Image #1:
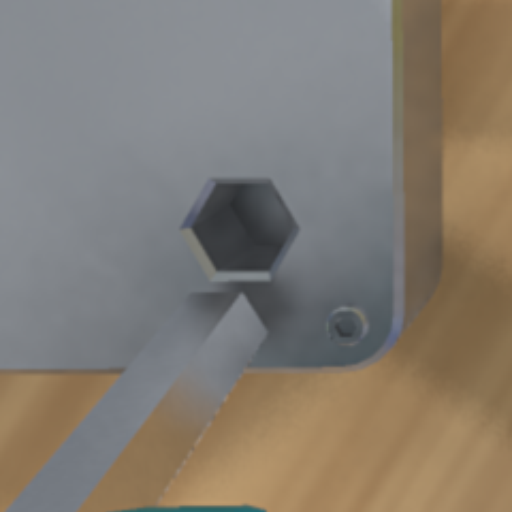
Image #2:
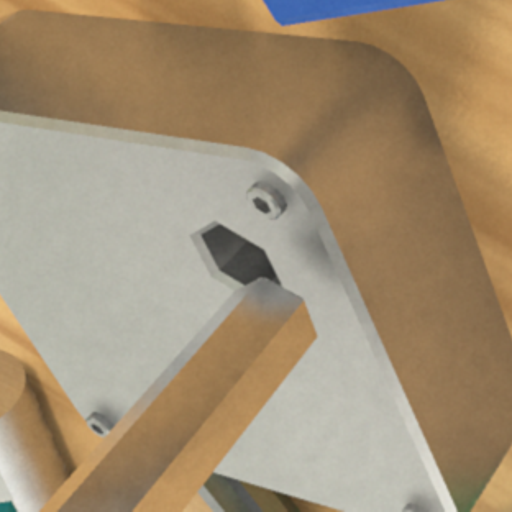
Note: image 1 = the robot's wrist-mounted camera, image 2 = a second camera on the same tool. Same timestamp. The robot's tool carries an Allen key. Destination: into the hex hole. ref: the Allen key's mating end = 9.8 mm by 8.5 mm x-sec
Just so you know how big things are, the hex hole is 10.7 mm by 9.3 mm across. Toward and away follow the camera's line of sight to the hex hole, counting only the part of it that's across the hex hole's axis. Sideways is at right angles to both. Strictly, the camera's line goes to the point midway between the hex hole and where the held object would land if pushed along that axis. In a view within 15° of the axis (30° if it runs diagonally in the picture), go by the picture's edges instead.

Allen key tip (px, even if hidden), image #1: (219, 330)
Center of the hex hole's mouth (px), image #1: (239, 229)
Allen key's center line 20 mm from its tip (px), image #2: (155, 458)
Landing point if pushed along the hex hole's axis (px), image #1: (235, 317)
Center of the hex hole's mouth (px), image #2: (237, 263)
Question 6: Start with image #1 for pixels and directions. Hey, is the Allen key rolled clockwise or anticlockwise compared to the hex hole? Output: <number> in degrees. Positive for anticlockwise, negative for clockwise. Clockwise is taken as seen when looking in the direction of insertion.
-1
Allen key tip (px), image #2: (279, 310)
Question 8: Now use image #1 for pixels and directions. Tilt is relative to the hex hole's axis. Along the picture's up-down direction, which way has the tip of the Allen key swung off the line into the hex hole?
Upward
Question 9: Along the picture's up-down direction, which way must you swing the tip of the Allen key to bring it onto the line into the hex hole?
Downward
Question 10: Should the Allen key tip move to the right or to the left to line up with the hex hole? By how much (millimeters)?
Right, 0.6 mm
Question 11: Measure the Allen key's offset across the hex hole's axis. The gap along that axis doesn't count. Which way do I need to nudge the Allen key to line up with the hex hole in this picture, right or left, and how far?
Right, 0.6 mm
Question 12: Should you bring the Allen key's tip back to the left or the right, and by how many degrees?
The right, 4°
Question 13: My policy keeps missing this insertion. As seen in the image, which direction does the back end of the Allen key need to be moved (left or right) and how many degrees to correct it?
Left, 4 degrees
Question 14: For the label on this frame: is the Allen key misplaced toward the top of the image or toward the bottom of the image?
Bottom
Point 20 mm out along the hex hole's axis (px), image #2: (104, 404)
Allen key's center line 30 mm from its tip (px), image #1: (102, 488)
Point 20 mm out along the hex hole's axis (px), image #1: (158, 282)
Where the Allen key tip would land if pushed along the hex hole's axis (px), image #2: (304, 281)
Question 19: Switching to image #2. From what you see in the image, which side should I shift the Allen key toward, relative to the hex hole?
The left
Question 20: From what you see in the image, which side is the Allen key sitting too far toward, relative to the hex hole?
The right
